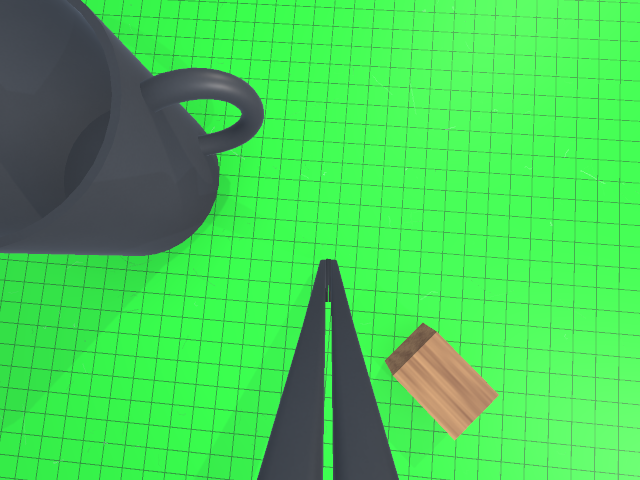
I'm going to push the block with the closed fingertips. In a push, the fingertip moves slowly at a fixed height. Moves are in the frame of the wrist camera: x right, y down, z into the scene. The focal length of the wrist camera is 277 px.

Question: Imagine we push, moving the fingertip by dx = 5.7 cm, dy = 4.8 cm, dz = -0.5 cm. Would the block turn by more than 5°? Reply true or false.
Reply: true

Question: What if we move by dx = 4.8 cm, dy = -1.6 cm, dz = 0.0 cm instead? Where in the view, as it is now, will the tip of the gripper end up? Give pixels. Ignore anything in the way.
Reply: [418, 234]
